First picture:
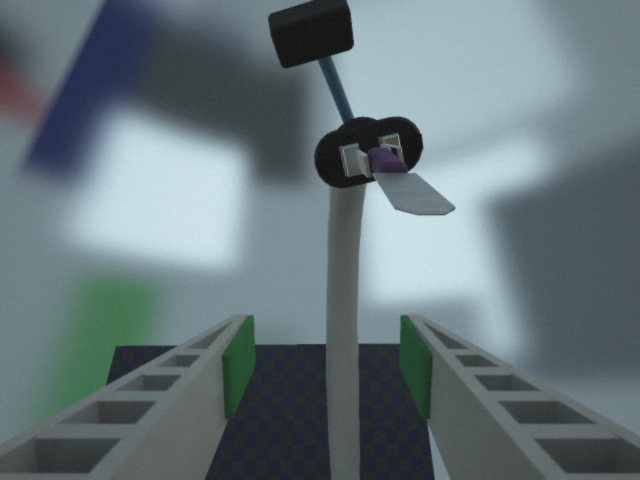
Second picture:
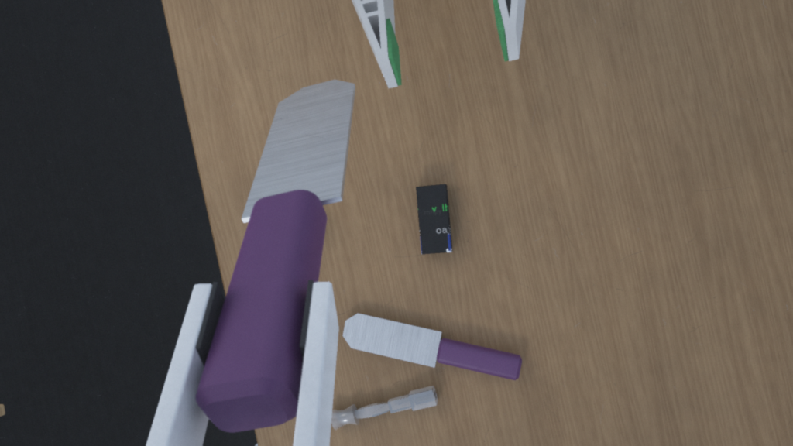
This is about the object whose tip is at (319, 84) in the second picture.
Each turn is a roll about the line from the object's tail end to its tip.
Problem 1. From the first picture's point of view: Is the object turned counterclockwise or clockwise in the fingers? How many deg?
clockwise, 13.6 degrees

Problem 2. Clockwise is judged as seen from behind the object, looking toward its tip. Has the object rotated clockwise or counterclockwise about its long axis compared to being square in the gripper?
counterclockwise

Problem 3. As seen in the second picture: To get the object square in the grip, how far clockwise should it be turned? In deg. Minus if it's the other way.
13.6

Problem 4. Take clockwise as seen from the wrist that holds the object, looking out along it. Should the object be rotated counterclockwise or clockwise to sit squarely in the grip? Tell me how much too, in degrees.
clockwise, 13.6 degrees

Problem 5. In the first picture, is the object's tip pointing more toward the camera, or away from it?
toward
